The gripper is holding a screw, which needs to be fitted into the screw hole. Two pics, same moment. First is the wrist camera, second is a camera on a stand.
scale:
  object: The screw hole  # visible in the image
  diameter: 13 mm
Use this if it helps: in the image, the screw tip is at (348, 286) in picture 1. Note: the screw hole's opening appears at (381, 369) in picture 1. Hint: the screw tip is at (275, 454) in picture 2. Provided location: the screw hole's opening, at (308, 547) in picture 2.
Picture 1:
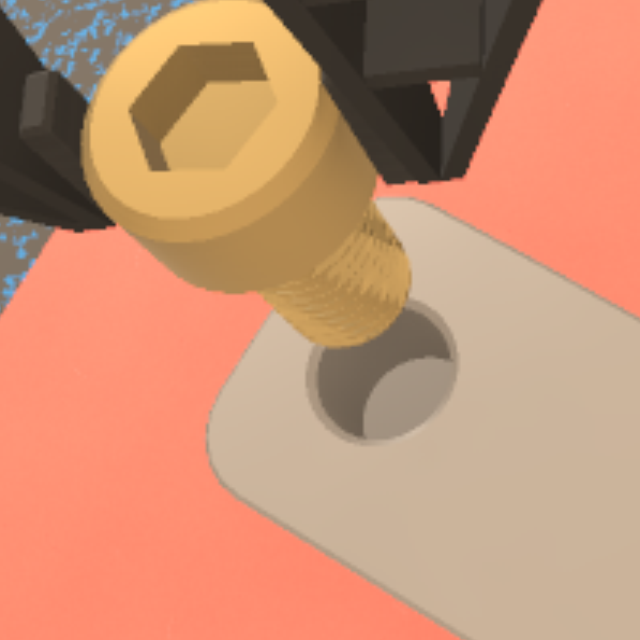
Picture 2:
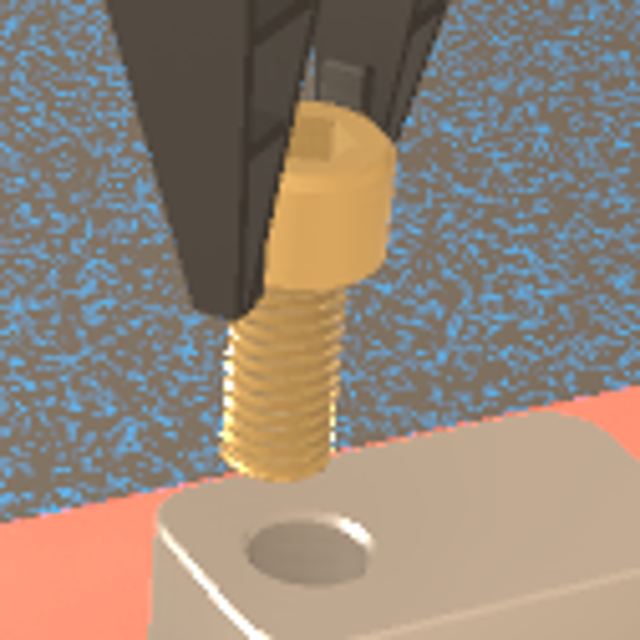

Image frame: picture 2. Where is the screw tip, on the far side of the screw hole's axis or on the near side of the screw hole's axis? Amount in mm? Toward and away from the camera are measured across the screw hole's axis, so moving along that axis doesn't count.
1.6 mm to the far side
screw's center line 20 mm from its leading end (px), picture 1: (276, 197)
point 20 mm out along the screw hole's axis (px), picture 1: (317, 298)
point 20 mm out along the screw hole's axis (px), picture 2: (324, 383)
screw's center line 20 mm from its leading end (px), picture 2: (290, 284)
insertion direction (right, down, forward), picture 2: [-0.06, 0.76, 0.65]
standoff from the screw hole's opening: 10.0 mm
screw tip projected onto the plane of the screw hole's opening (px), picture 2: (268, 535)
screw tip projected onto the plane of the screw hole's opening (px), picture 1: (377, 322)
